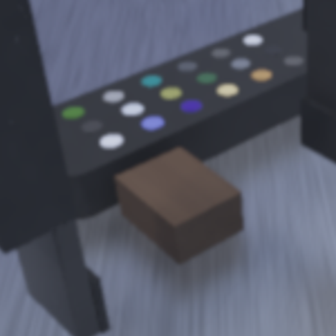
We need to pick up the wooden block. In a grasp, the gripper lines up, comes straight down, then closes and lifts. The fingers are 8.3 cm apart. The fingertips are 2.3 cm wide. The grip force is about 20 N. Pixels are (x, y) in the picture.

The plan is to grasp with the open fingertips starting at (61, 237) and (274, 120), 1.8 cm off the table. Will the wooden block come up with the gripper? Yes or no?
No
